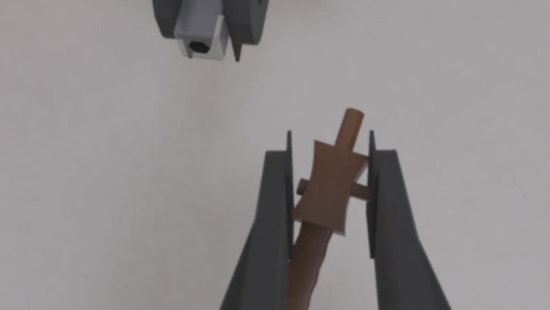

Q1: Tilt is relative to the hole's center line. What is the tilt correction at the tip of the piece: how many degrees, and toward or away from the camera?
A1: 16° away from the camera
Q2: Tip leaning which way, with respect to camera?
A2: Toward the camera.
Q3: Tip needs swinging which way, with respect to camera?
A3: Away from the camera.
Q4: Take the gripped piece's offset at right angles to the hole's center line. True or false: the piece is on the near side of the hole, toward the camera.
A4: False
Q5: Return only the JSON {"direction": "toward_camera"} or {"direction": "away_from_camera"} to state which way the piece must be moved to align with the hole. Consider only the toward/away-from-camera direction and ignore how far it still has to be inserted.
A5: {"direction": "toward_camera"}
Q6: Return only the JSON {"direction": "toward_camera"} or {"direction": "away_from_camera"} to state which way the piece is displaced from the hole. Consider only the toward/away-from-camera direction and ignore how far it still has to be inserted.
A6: {"direction": "away_from_camera"}
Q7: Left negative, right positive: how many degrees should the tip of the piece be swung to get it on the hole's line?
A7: -8°
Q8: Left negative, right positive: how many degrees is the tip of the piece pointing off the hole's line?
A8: 8°
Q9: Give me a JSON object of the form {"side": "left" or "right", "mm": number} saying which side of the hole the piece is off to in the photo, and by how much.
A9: {"side": "right", "mm": 31.9}
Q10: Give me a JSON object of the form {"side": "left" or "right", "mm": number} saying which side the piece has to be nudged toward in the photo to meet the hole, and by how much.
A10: {"side": "left", "mm": 31.9}
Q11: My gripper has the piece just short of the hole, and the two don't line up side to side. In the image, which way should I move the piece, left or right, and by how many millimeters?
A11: Left, 31.9 mm
